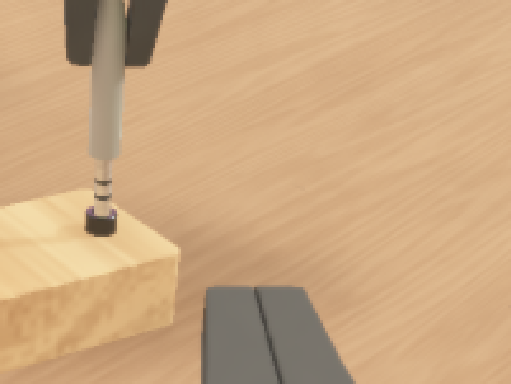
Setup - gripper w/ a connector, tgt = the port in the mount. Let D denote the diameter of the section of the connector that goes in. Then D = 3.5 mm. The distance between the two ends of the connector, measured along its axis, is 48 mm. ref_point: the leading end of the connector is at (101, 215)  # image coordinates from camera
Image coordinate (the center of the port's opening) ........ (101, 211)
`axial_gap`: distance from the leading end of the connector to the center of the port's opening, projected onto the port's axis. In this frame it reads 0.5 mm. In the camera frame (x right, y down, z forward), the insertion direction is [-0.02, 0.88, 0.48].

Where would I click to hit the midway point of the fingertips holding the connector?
(106, 59)

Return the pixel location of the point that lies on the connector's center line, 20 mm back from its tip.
(105, 125)

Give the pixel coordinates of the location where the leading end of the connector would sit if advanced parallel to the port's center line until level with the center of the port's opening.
(101, 217)

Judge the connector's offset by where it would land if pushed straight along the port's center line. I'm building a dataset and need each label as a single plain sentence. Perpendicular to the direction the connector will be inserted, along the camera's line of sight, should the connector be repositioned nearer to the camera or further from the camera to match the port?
It should be repositioned further from the camera.

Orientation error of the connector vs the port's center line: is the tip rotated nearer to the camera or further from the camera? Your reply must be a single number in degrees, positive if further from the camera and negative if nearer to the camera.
2.1
